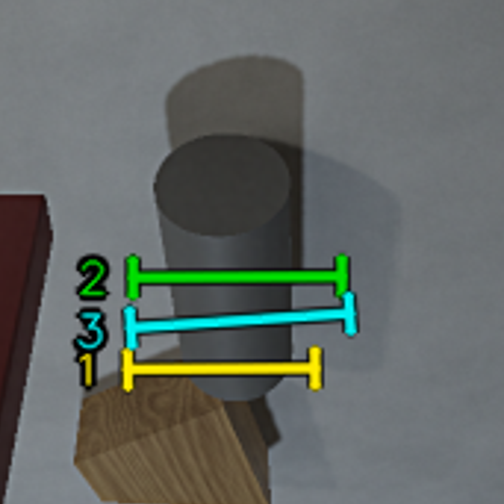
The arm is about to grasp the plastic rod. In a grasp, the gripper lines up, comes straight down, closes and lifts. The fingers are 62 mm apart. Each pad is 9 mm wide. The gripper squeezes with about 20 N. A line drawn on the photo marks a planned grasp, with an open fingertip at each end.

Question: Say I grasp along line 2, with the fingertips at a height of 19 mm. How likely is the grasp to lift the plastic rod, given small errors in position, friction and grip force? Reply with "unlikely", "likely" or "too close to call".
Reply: likely
